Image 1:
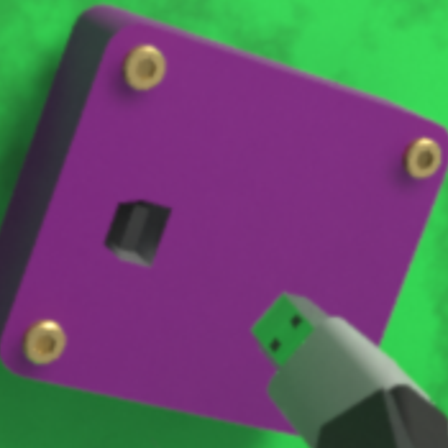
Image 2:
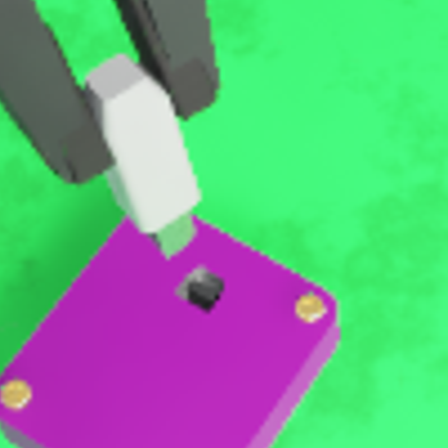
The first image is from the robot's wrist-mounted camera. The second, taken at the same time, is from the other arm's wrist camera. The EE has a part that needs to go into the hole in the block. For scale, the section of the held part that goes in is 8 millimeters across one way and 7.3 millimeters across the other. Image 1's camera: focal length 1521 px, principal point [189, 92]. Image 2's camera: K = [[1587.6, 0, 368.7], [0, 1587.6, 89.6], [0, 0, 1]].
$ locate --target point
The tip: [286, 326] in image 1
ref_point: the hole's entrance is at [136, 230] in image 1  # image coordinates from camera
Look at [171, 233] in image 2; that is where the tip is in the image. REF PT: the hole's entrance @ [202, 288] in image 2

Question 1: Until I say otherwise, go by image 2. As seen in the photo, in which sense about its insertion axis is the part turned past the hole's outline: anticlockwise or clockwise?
clockwise
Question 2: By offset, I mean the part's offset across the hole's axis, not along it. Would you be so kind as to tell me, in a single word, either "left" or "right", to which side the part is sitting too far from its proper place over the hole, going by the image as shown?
left
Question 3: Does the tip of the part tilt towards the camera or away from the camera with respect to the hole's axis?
towards
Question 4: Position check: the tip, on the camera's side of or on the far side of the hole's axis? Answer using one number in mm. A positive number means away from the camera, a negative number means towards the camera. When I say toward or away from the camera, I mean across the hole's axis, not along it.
-4.7
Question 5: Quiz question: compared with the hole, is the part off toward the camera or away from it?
Toward it
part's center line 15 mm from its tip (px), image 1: [342, 390]
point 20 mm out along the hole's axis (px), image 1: [192, 280]
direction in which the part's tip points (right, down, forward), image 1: [-0.34, -0.32, 0.89]
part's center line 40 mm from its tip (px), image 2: [125, 108]
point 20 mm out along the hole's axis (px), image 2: [193, 243]
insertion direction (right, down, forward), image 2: [0.00, 0.54, 0.84]
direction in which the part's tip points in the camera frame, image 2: [0.09, 0.58, 0.81]
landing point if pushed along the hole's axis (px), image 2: [188, 312]
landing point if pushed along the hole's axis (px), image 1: [176, 235]
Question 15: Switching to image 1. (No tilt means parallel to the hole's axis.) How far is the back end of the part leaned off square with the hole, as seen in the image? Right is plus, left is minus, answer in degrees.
-2°
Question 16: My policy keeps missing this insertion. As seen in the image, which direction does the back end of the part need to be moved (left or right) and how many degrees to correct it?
Right, 2 degrees
